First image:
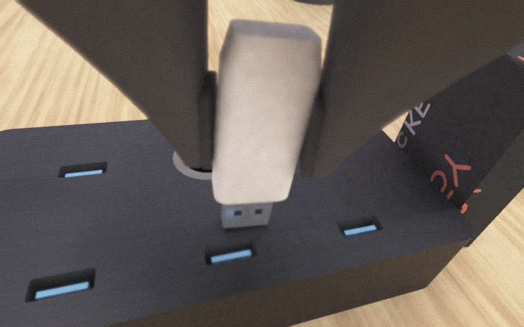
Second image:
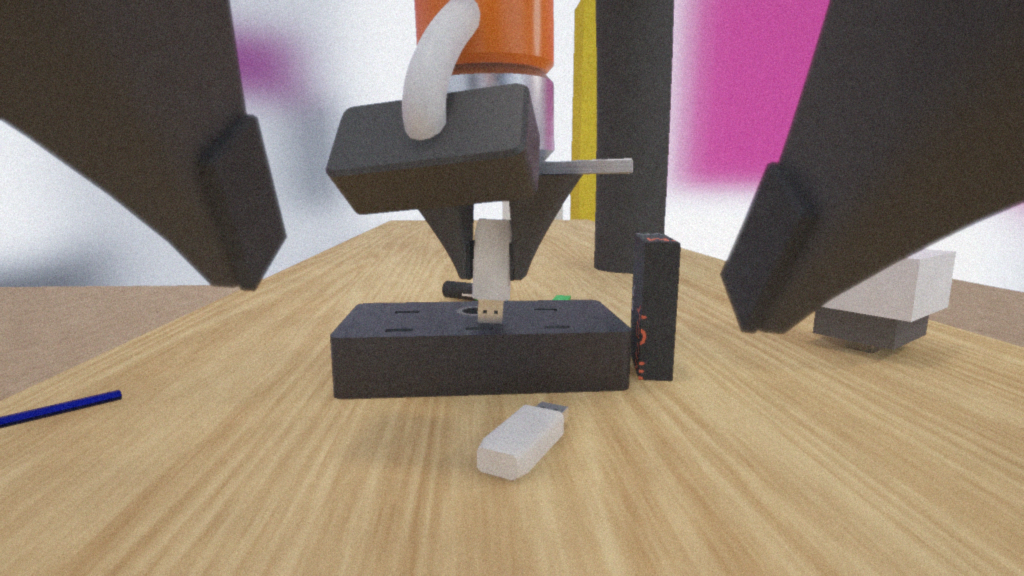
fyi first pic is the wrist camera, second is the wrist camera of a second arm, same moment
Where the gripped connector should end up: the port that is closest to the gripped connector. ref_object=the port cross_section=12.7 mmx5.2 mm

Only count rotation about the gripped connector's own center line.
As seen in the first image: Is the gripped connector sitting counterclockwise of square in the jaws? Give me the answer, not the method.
yes

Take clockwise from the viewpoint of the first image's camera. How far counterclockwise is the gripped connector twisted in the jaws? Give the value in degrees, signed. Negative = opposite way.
+15
